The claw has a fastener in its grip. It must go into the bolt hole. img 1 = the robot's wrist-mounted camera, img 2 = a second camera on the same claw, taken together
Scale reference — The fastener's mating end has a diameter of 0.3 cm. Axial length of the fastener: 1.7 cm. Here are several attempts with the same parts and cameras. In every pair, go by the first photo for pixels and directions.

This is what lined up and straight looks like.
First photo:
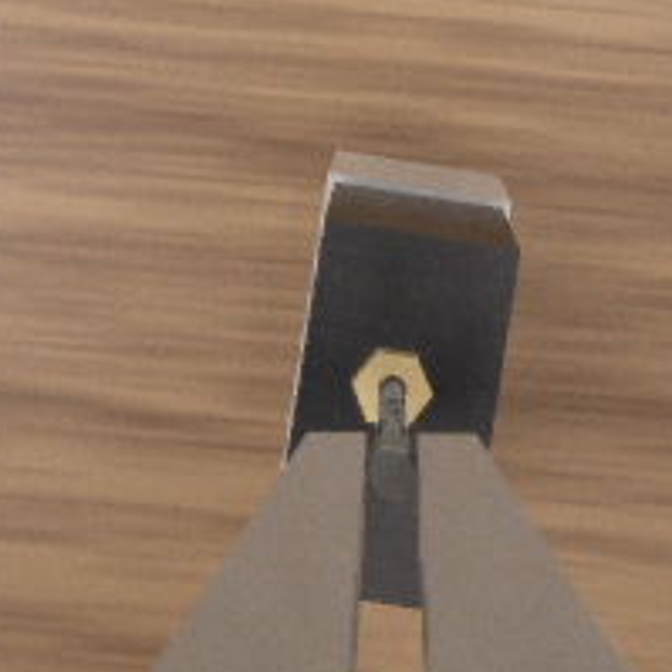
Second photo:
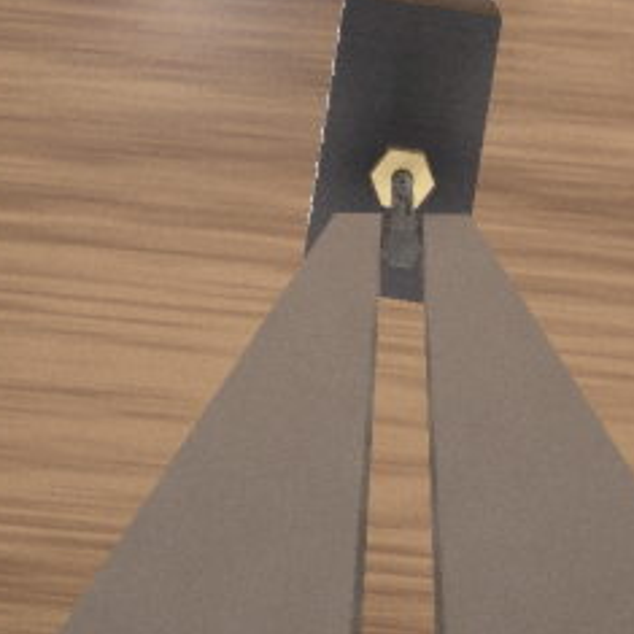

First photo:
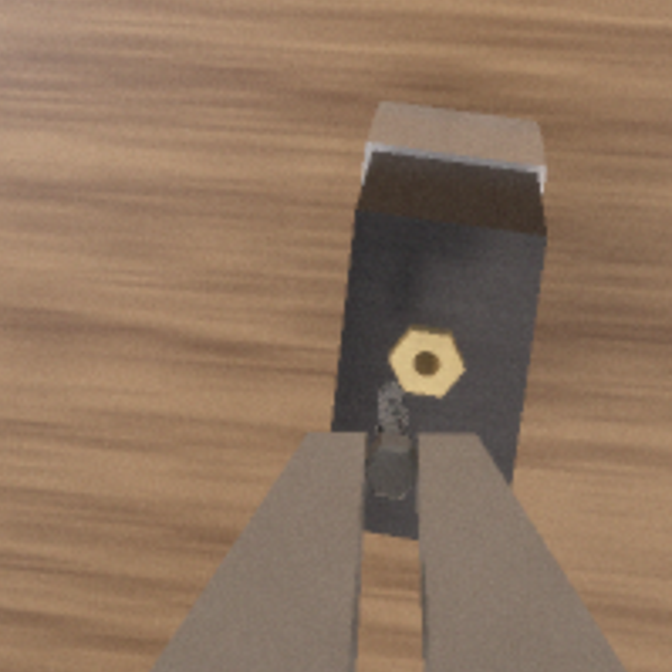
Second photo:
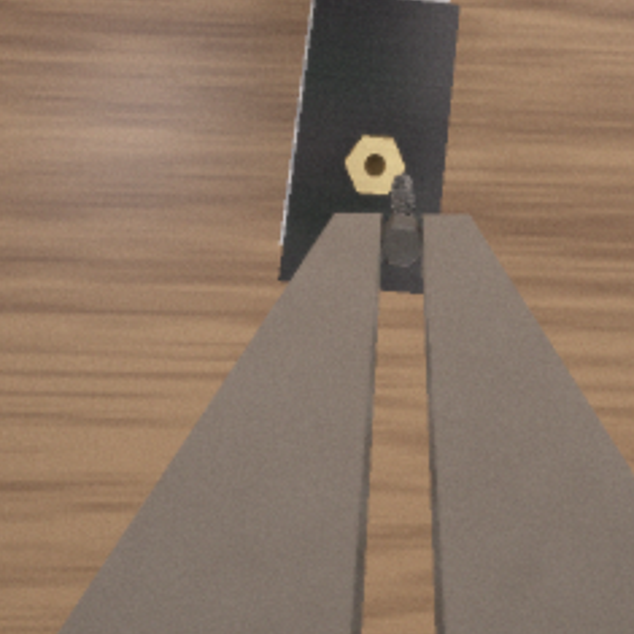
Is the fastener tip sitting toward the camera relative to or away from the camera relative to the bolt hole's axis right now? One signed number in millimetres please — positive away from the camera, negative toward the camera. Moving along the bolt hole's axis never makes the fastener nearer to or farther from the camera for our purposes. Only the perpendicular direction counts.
0

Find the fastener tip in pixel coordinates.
(392, 394)

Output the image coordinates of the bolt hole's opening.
(426, 364)

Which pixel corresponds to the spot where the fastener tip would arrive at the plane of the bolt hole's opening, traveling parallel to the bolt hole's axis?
(397, 356)

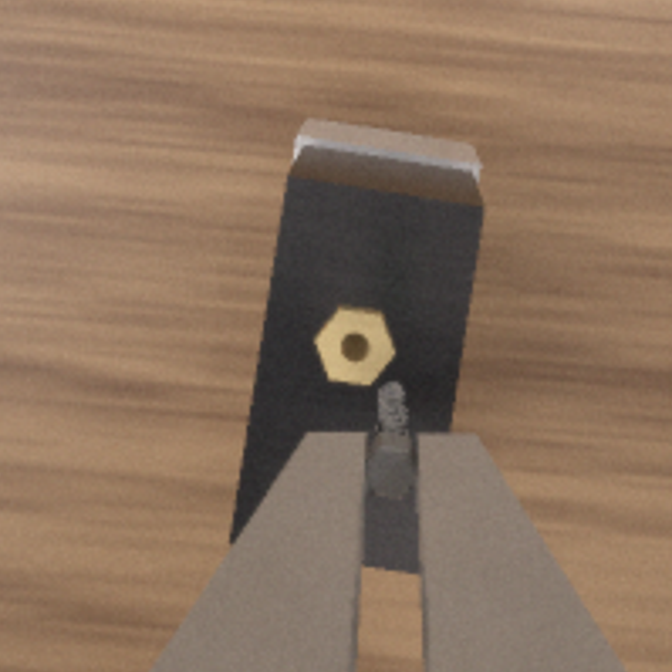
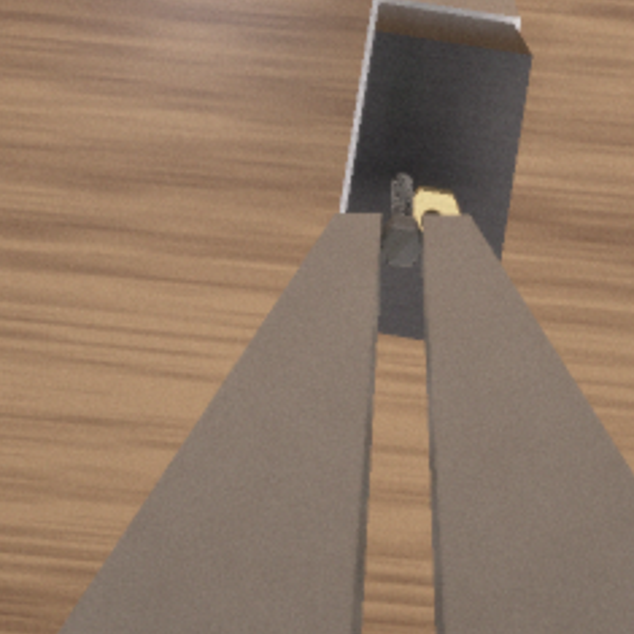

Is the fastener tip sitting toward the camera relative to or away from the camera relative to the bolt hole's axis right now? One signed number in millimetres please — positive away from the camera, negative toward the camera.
5

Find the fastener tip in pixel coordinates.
(392, 394)

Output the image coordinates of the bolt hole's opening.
(355, 347)

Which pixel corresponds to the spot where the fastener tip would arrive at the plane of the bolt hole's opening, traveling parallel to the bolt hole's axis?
(392, 394)

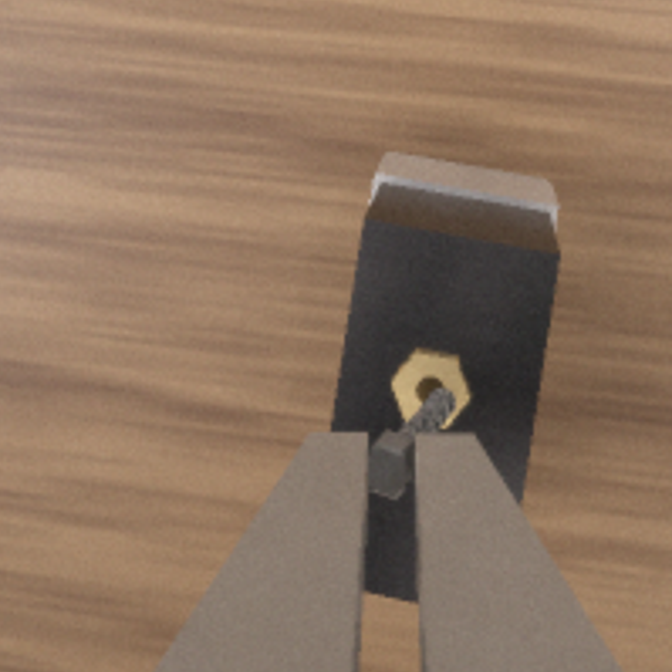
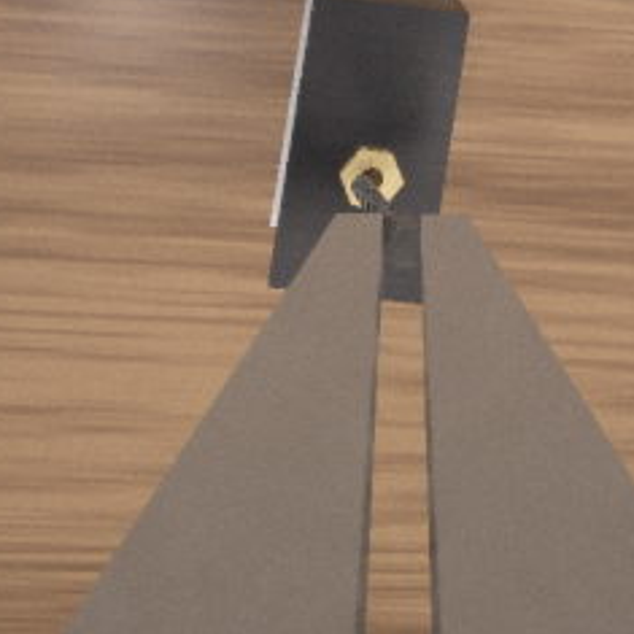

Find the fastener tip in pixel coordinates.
(444, 400)

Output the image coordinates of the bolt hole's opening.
(430, 391)

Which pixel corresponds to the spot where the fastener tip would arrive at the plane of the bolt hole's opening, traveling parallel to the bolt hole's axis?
(444, 392)

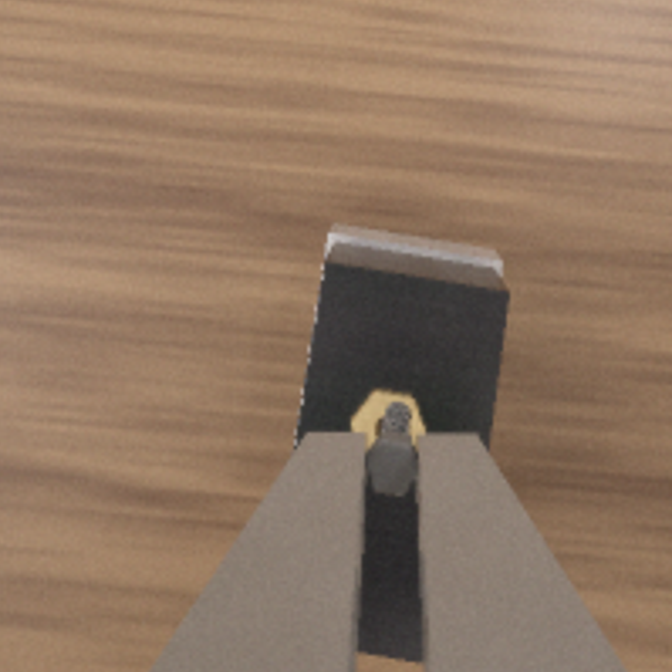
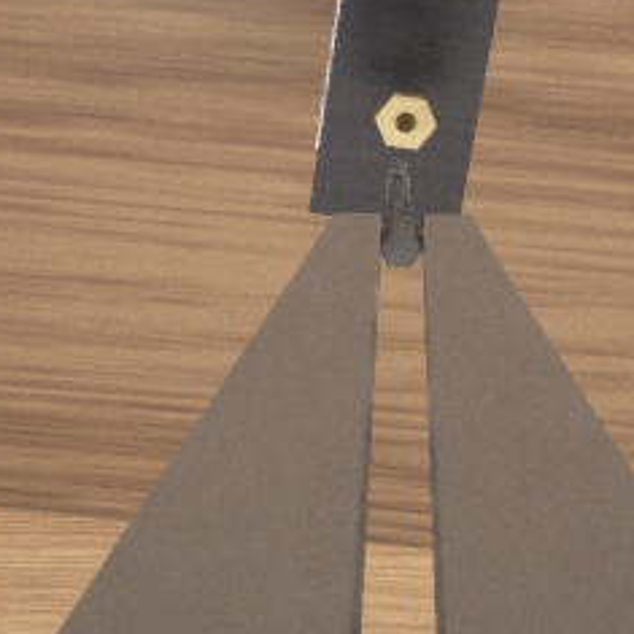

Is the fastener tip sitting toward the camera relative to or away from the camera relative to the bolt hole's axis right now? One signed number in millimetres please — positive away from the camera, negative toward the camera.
-3

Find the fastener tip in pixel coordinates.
(397, 414)

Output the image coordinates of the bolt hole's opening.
(388, 429)

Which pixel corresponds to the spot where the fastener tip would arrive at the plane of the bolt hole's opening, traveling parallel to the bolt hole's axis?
(397, 398)
